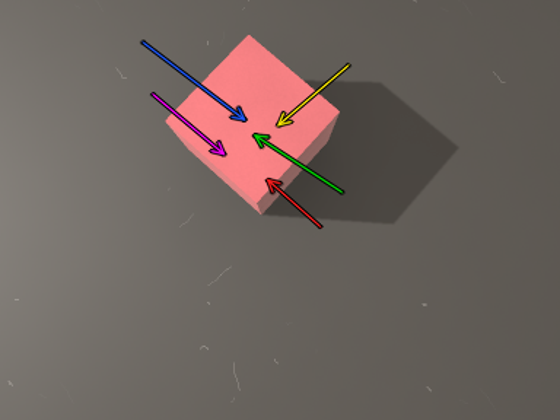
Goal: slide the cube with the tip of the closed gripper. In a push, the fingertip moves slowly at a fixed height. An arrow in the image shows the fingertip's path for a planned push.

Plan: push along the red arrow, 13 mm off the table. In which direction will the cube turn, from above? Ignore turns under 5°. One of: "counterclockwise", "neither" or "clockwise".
clockwise
